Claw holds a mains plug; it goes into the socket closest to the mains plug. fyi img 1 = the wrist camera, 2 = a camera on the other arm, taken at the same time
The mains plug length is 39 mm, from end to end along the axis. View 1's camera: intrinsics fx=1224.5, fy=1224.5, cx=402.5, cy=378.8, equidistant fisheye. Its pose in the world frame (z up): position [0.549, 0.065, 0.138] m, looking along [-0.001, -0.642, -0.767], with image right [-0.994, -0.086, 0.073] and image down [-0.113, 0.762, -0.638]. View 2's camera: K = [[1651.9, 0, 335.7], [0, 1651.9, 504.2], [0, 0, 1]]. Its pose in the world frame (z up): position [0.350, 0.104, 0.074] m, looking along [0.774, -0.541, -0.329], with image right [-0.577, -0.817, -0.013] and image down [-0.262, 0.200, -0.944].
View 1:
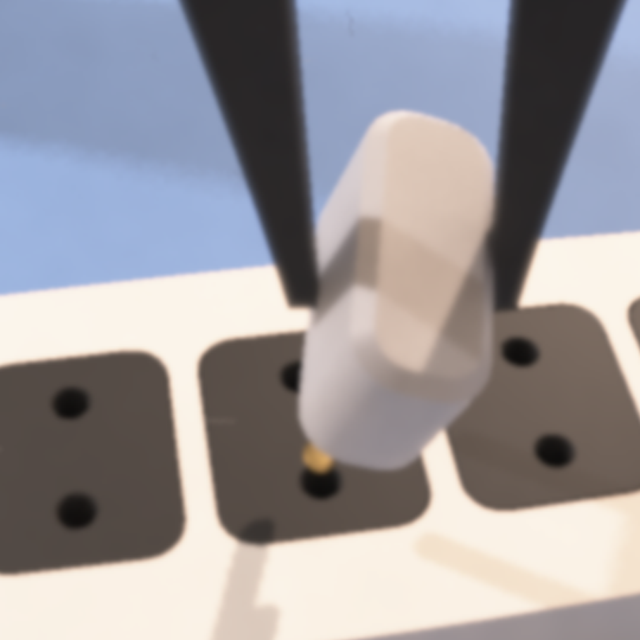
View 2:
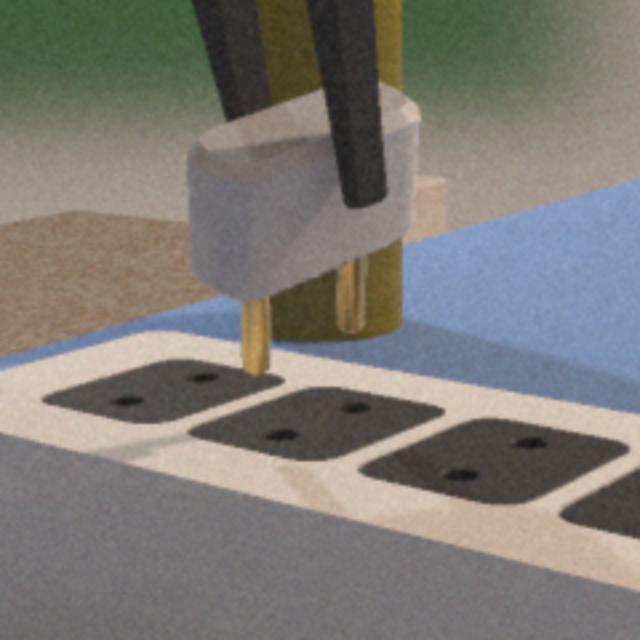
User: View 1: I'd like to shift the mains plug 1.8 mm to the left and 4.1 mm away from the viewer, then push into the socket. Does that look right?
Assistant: Not yet. Swing the mains plug's rear end 16° to the left and 13° away from the viewer, pivoting on its tip. Roll it 12° anticlockwise, as seen from its rear end. Then make that move, and slide it straight in.

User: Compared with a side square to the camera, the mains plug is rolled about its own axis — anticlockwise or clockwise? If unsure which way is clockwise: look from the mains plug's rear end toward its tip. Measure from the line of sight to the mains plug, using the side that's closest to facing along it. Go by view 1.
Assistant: Anticlockwise
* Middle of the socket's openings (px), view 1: (309, 427)
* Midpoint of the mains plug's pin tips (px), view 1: (323, 391)
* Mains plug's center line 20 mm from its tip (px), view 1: (374, 321)
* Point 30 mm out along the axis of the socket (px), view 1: (313, 280)
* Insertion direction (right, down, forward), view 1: [-0.07, 0.64, 0.77]
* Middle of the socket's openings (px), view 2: (318, 421)
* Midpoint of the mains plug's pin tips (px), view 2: (304, 347)
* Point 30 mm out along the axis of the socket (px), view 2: (315, 235)
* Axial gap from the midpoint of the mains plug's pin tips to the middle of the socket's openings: 13.2 mm
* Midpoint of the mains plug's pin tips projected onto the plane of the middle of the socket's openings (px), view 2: (305, 428)
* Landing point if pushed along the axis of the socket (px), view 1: (321, 451)
